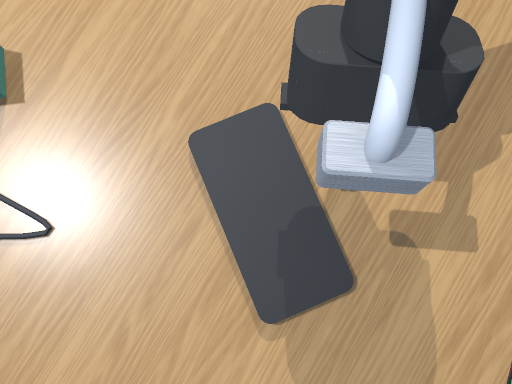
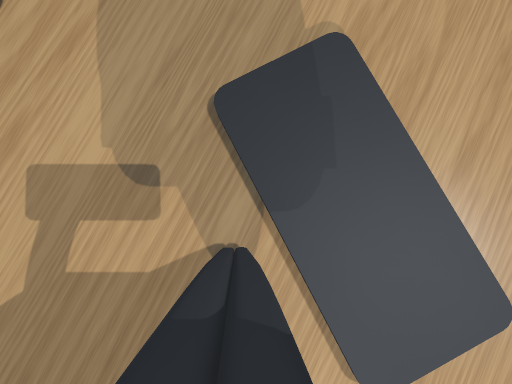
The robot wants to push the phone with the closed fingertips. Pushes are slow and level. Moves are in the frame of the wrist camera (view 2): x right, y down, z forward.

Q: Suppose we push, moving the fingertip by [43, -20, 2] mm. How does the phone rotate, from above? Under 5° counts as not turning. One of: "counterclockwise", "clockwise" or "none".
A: none
